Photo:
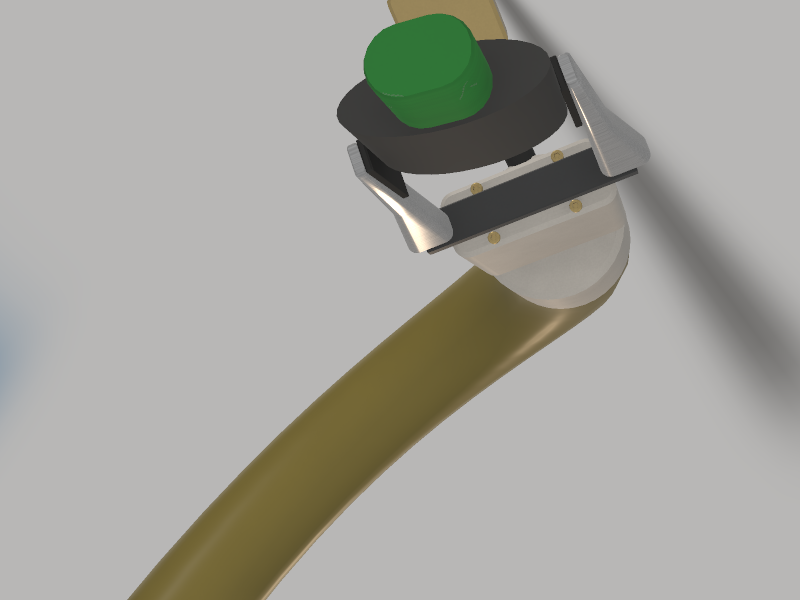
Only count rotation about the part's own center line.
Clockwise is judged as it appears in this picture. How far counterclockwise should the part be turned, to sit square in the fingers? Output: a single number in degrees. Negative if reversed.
8

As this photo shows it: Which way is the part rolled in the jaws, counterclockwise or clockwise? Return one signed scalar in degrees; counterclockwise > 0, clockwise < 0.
-8

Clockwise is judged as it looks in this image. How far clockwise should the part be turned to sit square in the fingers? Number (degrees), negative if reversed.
-8

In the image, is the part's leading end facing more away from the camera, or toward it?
toward

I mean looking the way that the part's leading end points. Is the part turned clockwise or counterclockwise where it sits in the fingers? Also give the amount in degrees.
8° counterclockwise
